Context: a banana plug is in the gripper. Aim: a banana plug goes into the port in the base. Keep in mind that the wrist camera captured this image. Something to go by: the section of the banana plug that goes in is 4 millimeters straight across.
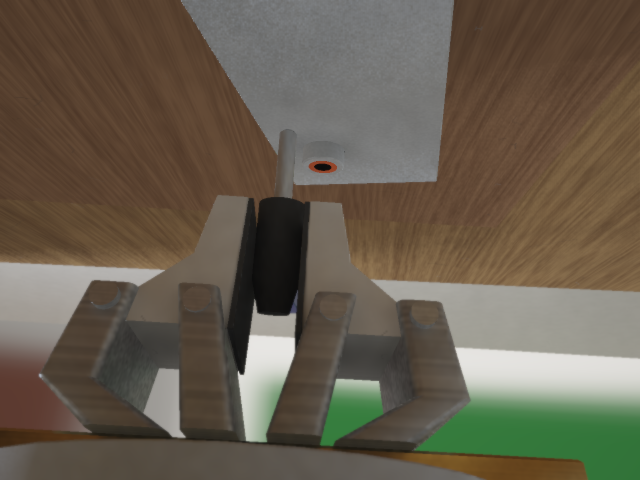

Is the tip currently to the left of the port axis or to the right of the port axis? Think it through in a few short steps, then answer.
Tip at [288, 132], port at [322, 167]
Gap along the axis ≈ 0.1 mm
Pushed straight in, it lands at [288, 131]
Its miss has a component of 36.5 px left
Scale that way ≈ 4.01 px/mm
Offset = 36.5 / 4.01 = 9.1 mm
=> Left
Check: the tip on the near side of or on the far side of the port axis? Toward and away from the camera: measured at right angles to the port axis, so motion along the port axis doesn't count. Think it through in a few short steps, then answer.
Tip at [288, 132], port at [322, 167]
Gap along the axis ≈ 0.1 mm
Pushed straight in, it lands at [288, 131]
Its miss has a component of 32.6 px to the near side
Scale that way ≈ 1.83 px/mm
Offset = 32.6 / 1.83 = 17.8 mm
=> Near side
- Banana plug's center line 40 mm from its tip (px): [274, 305]
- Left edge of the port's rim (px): [314, 166]
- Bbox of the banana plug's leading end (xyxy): [282, 129, 294, 135]
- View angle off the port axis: 65°
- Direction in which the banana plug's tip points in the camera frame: [0.06, -0.96, 0.28]
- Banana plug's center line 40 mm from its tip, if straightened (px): [274, 305]
